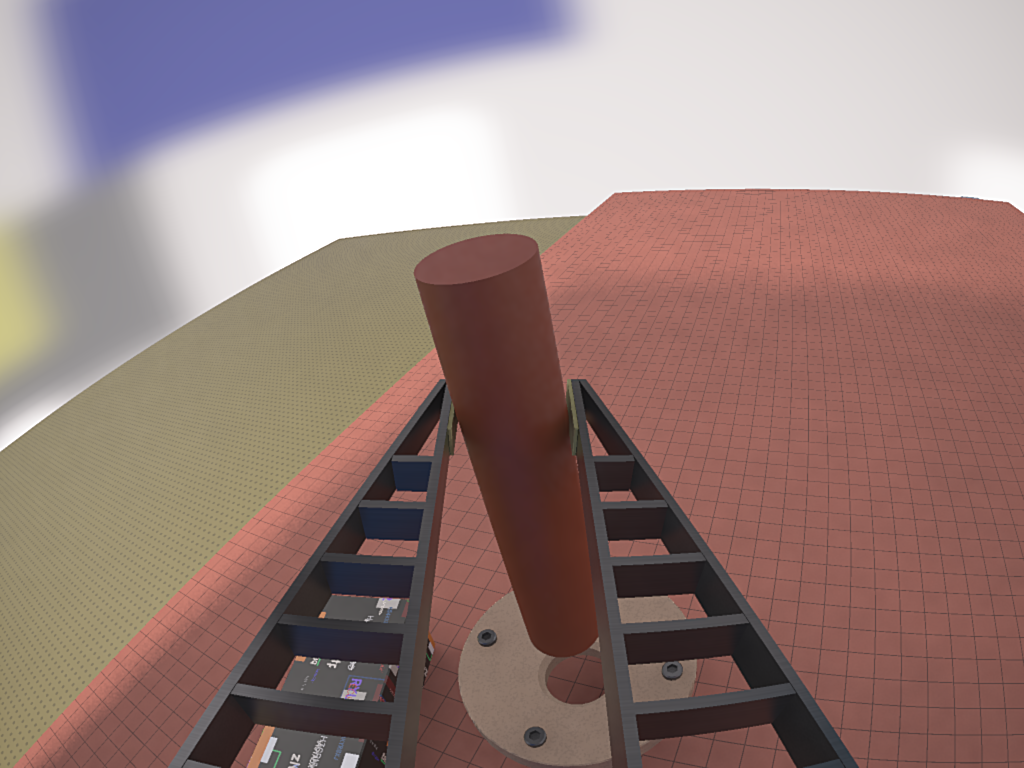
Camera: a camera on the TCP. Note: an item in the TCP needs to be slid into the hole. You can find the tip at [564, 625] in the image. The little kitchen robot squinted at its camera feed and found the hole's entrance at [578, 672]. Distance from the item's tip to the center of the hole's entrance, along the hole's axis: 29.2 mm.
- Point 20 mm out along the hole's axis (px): [572, 638]
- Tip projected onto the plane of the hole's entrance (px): [575, 676]
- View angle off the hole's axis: 32°
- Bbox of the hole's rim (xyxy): [544, 644, 613, 701]

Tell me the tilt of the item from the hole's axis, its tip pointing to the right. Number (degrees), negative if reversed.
1

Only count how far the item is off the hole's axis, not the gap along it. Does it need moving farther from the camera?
Yes.

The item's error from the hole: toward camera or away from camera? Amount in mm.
Toward camera, 1.3 mm.

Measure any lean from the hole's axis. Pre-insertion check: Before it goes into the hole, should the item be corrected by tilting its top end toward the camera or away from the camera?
Its top end should be tilted 4° away from the camera.

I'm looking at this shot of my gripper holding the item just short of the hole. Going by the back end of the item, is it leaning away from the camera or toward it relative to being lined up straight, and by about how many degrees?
Toward the camera, 4°
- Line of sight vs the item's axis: 33°
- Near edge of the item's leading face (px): [570, 656]
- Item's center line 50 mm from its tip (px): [536, 510]
